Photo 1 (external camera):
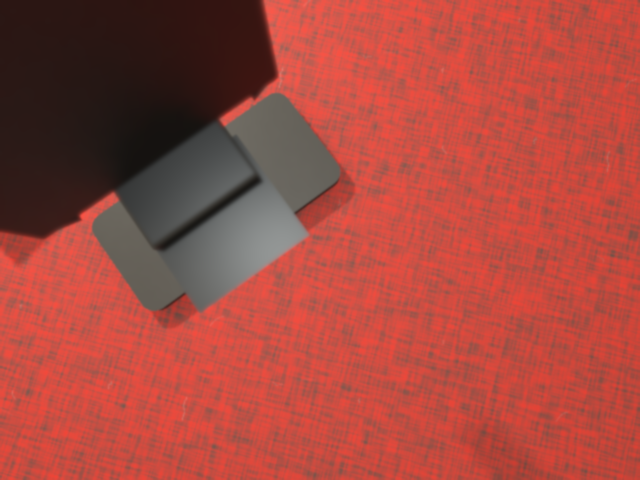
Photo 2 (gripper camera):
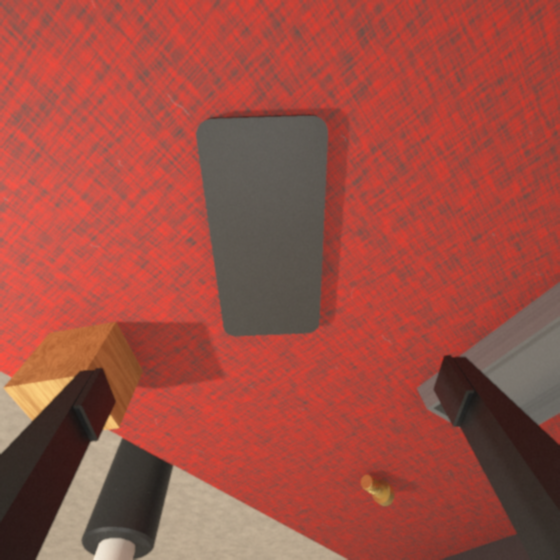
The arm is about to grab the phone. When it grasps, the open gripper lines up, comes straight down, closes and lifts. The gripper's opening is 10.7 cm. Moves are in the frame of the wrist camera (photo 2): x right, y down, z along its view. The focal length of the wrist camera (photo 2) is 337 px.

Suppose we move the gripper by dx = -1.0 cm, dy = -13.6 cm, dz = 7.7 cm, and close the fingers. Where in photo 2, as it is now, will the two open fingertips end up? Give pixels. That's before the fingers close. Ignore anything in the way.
[162, 94] and [355, 91]

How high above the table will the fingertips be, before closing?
0.6 cm

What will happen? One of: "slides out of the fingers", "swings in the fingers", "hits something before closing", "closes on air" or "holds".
closes on air
